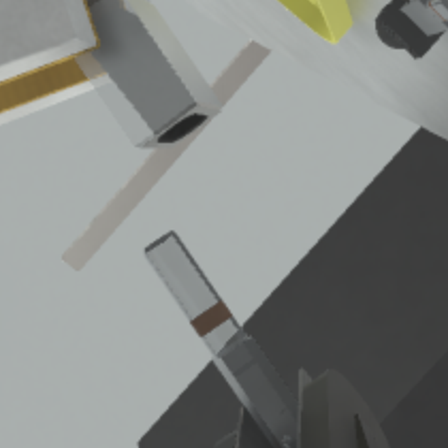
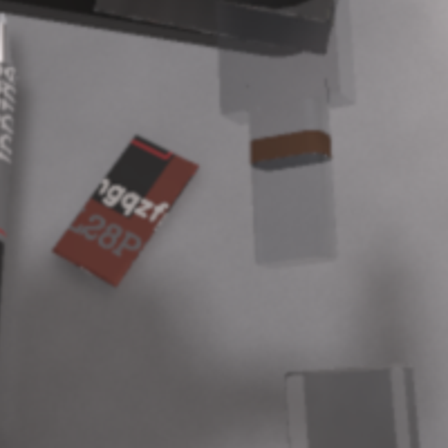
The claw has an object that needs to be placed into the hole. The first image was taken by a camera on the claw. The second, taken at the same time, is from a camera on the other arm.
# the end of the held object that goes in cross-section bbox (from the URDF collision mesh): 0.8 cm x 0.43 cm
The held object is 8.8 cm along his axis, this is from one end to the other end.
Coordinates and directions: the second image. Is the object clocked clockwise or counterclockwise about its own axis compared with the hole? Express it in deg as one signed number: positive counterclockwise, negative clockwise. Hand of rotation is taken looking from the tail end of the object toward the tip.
-24

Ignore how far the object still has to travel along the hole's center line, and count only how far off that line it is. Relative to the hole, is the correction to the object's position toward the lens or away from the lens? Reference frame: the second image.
Away from the lens

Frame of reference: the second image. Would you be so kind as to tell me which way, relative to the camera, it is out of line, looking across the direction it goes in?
Toward the camera

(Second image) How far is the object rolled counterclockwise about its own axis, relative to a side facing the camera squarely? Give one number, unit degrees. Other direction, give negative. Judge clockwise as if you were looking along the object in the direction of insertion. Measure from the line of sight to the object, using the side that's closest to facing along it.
-24

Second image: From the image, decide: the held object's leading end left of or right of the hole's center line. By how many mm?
Left, 4.2 mm

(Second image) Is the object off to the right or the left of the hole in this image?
The left
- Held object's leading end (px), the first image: (158, 242)
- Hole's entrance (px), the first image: (183, 128)
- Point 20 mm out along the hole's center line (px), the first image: (273, 261)
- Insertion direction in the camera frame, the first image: [-0.56, -0.83, 0.00]
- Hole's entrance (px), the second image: (346, 369)
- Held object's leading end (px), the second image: (296, 262)
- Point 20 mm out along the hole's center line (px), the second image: (331, 184)
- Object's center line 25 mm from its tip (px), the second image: (283, 21)
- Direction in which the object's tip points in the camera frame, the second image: [0.06, 0.98, -0.21]
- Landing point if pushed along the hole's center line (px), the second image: (304, 368)
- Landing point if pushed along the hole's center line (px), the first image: (110, 173)
